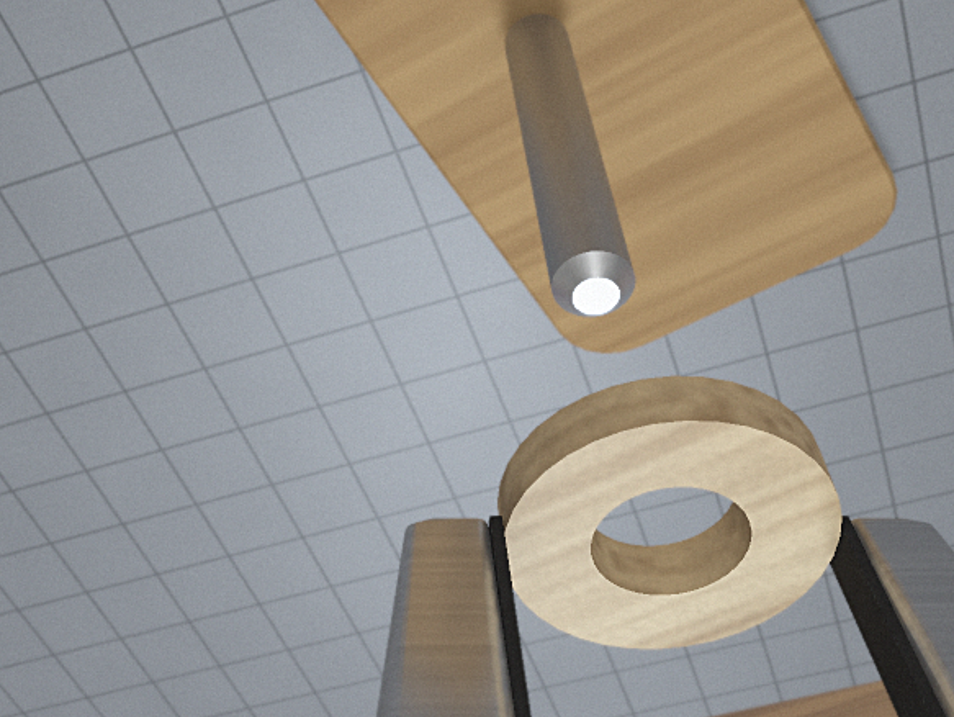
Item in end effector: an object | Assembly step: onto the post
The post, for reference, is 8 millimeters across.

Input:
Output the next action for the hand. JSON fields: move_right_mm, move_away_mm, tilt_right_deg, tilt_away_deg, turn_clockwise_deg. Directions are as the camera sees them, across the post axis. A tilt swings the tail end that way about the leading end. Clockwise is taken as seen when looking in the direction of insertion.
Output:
{"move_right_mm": -1.2, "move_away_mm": -1.0, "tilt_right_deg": 0, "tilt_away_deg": 0, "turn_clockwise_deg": 0}

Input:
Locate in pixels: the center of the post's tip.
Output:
(596, 296)

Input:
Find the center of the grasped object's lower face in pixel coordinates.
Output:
(658, 493)

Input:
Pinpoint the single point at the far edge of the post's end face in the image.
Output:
(600, 313)

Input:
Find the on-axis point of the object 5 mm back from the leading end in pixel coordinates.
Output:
(670, 542)

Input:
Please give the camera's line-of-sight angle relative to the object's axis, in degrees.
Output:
48.4

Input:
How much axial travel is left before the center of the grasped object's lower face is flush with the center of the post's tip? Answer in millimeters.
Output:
24.3 mm

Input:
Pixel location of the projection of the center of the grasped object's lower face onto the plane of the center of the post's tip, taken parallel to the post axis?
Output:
(611, 301)

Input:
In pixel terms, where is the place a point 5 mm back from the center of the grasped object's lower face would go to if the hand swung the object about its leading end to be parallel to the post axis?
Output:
(670, 542)
